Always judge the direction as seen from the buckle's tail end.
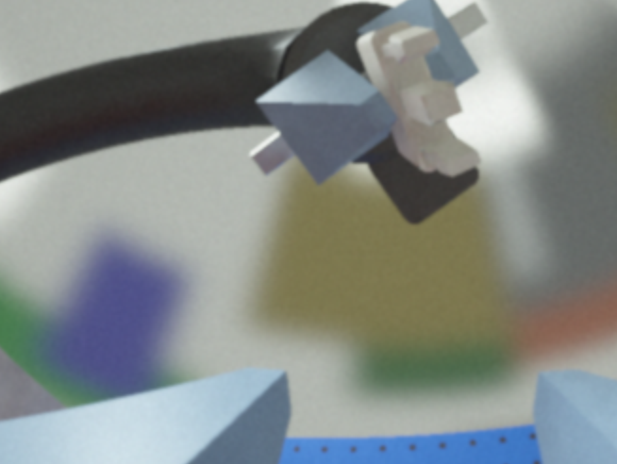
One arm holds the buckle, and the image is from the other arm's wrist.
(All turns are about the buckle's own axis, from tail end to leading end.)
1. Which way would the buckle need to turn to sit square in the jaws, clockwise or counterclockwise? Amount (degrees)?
clockwise, 12°
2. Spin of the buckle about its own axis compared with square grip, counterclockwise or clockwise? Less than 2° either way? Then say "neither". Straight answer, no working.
counterclockwise
